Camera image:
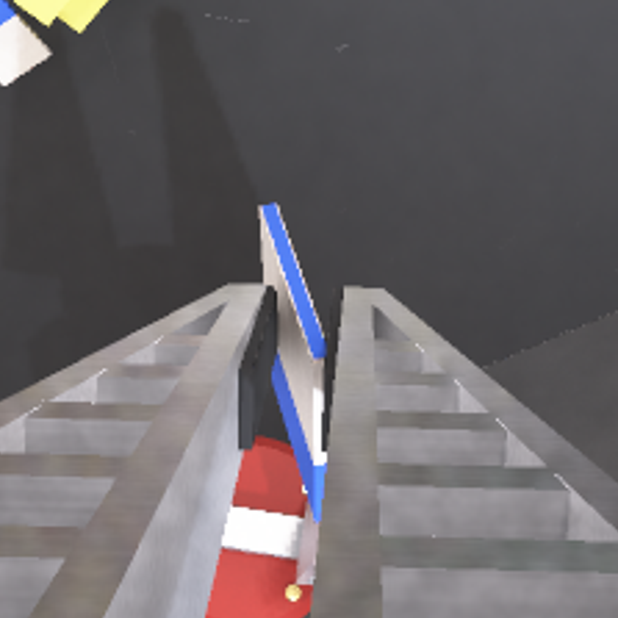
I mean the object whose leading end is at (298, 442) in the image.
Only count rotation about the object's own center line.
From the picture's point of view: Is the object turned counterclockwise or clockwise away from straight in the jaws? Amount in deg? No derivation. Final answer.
Counterclockwise, 18°
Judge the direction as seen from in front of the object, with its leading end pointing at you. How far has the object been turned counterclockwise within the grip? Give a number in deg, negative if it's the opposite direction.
-18
